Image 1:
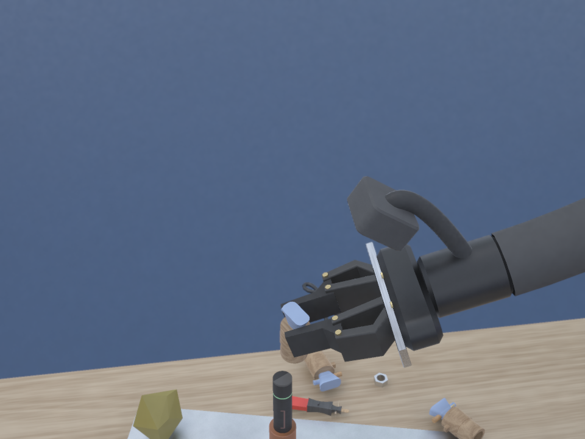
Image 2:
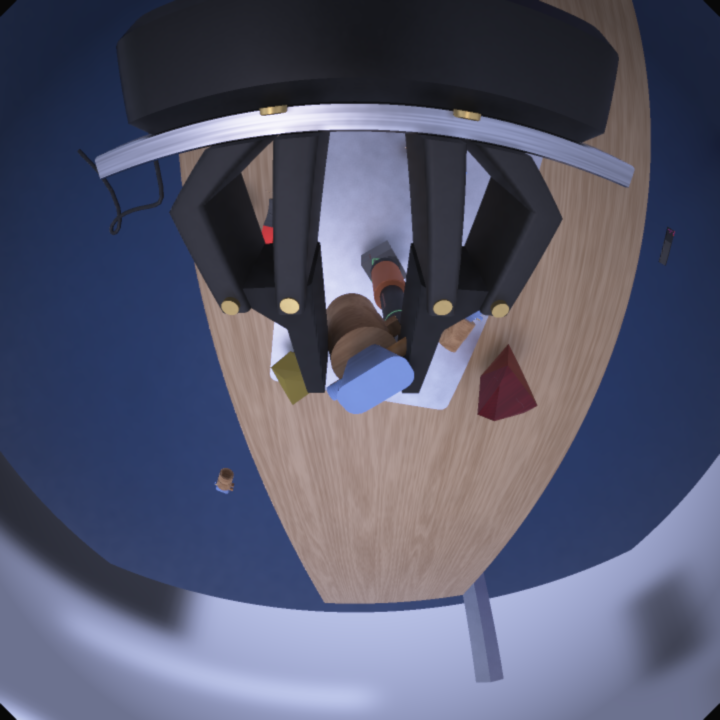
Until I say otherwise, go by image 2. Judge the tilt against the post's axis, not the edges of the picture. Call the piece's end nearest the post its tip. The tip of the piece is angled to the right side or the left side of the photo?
It is angled to the left side.
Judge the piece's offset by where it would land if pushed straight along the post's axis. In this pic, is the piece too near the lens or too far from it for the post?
Too near
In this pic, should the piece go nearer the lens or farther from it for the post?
Farther
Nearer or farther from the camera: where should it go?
farther
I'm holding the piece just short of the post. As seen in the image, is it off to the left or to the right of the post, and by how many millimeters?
To the left, 22.0 mm
